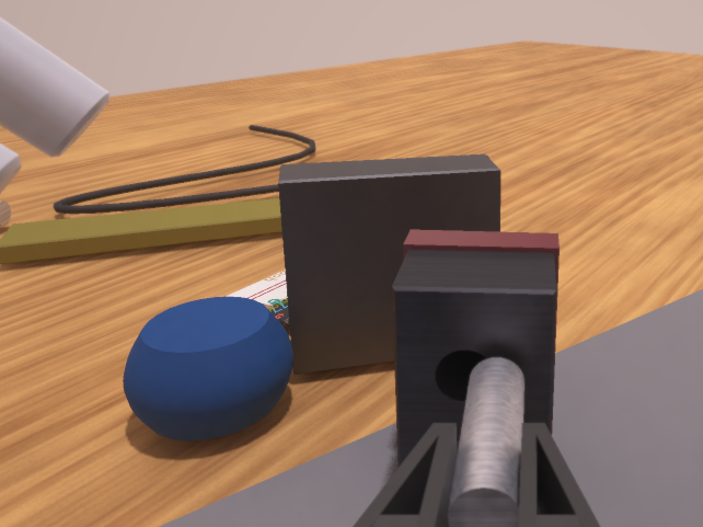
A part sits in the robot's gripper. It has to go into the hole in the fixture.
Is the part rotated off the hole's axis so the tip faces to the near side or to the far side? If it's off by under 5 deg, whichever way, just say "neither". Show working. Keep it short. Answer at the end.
Tip at [496, 381]
30 mm back along its center line: [486, 496]
If it were straight, that would be at [486, 496]
The difference has a component of 0.0 px to the near side
At about 5.64 px/mm, that's 0.0 / 5.64 = 0.0 mm
Its back end leans asin(0.0 / 30) = 0° that way
=> neither
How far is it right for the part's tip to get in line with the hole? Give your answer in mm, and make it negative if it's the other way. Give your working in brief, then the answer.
Tip at [496, 381], hole at [465, 376]
Gap along the axis ≈ 3.3 mm
Pushed straight in, it lands at [497, 372]
Its miss has a component of 31.6 px right
Scale that way ≈ 5.16 px/mm
Offset = 31.6 / 5.16 = 6.1 mm
=> -6.1
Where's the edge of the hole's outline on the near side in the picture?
[468, 350]
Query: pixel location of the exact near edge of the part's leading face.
[500, 357]
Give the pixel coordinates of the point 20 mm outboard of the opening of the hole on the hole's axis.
[453, 443]
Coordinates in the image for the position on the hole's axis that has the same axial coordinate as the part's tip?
[463, 386]
